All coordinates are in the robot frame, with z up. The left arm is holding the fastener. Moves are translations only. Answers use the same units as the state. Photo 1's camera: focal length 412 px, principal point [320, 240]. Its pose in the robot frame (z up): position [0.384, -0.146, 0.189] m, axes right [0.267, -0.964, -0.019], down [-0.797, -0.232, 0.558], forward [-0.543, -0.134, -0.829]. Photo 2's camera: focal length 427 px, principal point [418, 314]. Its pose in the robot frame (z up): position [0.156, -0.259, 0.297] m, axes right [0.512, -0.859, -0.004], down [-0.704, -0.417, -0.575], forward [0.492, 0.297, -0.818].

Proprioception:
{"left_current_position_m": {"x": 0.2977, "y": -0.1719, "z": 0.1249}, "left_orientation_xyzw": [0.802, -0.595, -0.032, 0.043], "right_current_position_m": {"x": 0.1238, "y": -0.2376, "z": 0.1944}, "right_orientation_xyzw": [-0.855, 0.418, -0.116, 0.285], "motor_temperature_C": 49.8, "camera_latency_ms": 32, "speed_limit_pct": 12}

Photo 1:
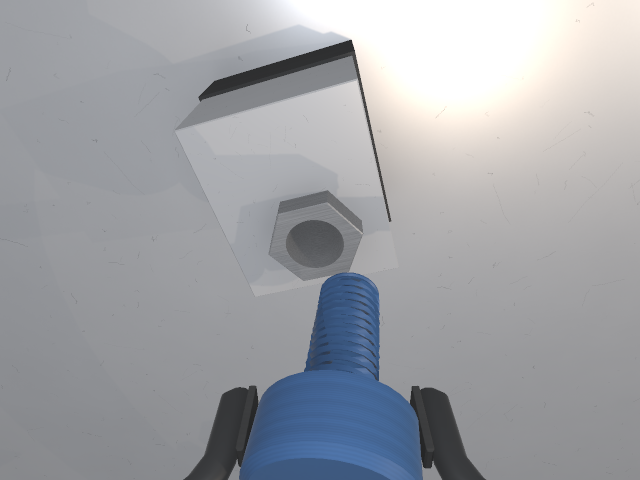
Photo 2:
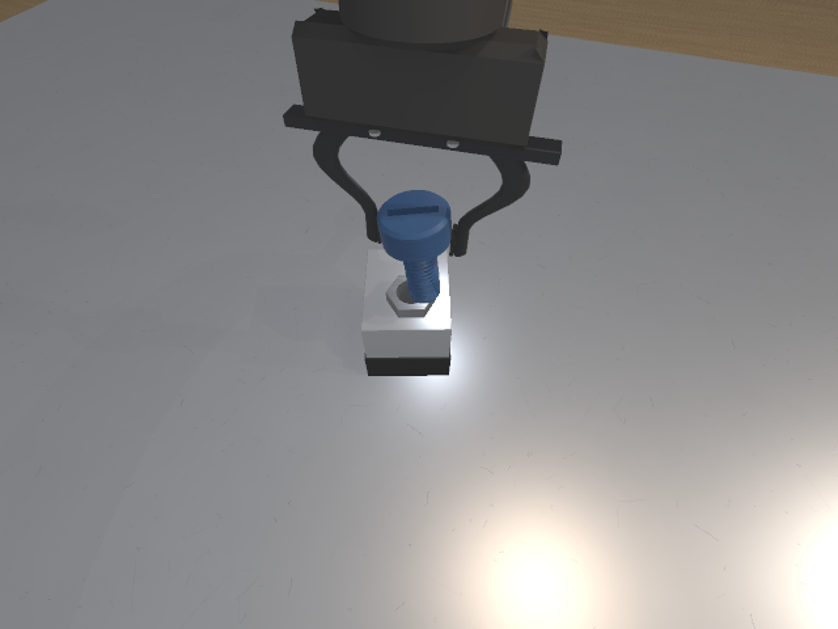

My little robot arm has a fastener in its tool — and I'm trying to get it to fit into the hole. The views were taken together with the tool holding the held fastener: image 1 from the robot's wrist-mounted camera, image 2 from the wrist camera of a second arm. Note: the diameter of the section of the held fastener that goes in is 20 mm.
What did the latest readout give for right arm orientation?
[-0.855, 0.418, -0.116, 0.285]
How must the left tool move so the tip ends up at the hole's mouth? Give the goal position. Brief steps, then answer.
Now at {"x": 0.2977, "y": -0.1719, "z": 0.1249}
Move by {"x": 0.0057, "y": 0.0139, "z": -0.0150}
x: 0.2977 + 0.0057 = 0.3034
y: -0.1719 + 0.0139 = -0.1580
z: 0.1249 - 0.0150 = 0.1099
So: {"x": 0.3034, "y": -0.1580, "z": 0.1099}
